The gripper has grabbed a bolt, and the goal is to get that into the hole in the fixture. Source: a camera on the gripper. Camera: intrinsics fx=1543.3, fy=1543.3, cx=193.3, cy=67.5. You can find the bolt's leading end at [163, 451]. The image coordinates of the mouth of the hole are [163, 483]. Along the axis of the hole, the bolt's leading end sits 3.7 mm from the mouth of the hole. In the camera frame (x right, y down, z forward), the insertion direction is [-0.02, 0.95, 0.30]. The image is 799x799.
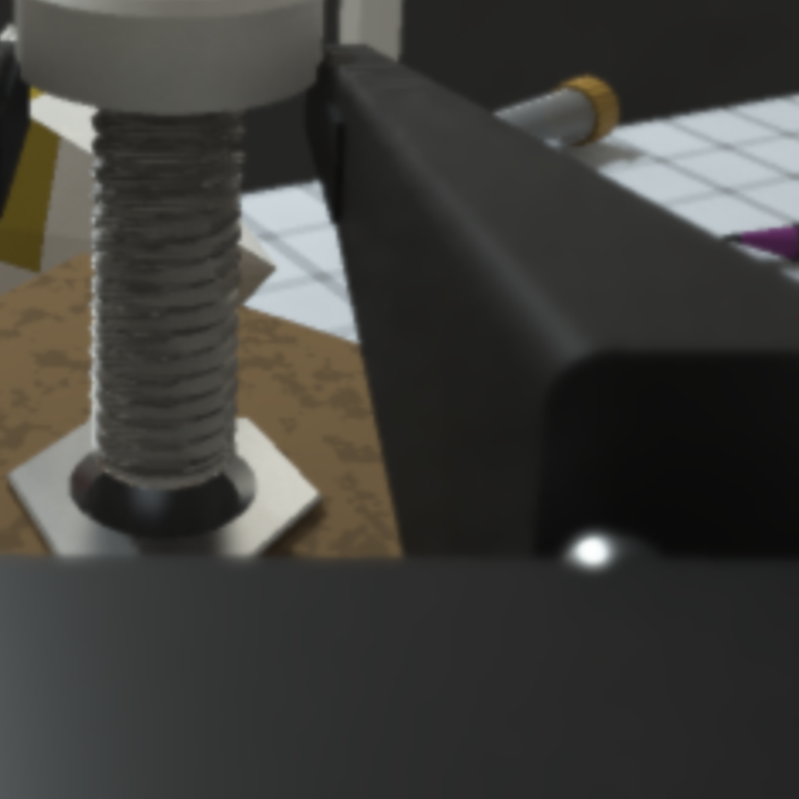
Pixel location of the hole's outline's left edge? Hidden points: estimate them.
[86, 482]

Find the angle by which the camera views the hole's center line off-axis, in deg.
57.4 degrees

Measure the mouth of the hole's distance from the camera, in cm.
17.5 cm

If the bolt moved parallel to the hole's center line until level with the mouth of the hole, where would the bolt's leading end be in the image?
[163, 481]

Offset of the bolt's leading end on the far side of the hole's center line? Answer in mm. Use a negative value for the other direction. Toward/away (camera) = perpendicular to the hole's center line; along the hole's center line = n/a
0.3

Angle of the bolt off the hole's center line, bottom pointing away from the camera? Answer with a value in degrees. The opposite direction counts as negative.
0.0

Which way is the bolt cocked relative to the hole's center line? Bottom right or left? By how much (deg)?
0.0 degrees
